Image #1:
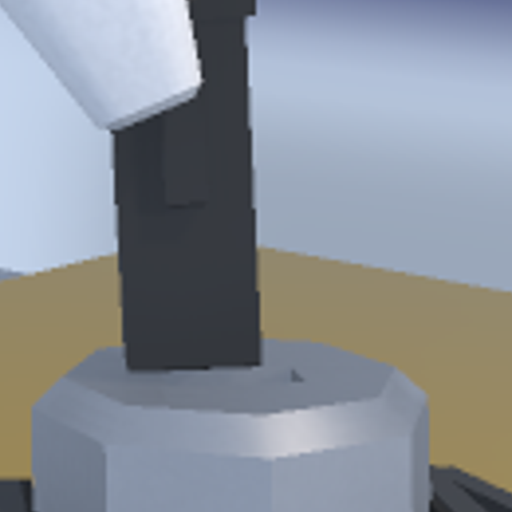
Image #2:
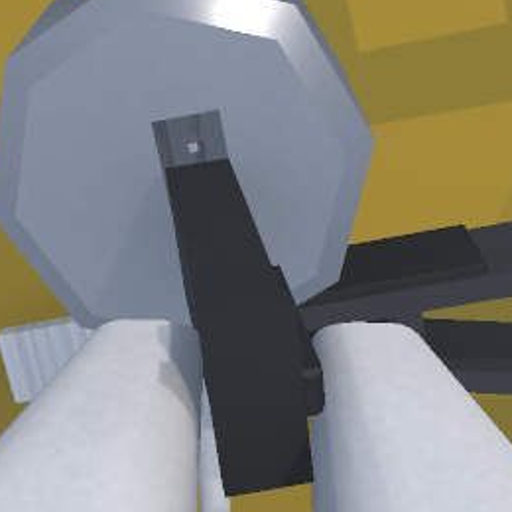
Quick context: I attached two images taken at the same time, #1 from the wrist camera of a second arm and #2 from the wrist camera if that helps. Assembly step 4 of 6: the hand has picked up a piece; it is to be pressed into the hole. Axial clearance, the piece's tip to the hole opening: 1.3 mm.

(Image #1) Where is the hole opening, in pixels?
(230, 376)
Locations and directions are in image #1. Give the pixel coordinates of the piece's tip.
(191, 360)
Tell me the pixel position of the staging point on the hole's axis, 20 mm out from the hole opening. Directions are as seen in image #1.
(224, 124)
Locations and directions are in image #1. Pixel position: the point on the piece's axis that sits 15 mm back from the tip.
(182, 175)
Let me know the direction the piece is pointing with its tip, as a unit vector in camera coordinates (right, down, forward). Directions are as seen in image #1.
[0.07, 0.99, 0.10]
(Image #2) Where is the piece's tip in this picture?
(205, 226)
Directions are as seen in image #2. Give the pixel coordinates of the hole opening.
(199, 183)
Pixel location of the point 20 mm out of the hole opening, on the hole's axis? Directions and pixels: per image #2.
(194, 275)
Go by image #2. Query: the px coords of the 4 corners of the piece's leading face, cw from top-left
(164, 166), (228, 157), (244, 281), (184, 291)
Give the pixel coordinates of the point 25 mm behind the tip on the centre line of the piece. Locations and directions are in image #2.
(247, 367)
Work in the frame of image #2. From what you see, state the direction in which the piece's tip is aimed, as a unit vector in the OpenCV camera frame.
[-0.15, -0.51, 0.84]
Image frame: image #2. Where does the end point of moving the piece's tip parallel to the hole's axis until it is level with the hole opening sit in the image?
(206, 220)
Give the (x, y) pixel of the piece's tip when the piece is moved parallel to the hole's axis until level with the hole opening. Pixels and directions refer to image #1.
(192, 377)
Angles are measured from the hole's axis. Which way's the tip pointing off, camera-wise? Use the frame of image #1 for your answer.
Away from the camera.
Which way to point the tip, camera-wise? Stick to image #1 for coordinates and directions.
Toward the camera.
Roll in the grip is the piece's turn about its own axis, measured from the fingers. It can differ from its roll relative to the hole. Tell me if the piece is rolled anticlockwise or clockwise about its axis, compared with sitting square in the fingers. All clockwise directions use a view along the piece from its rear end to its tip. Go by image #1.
Anticlockwise
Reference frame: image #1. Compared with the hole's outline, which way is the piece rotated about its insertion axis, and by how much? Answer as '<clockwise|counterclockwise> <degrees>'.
clockwise 3.7
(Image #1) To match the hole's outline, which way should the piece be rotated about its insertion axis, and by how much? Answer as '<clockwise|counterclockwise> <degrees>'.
counterclockwise 3.7
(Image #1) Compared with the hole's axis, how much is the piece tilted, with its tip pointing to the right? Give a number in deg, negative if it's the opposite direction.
1.4
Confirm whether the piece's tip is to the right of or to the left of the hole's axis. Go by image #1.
Left
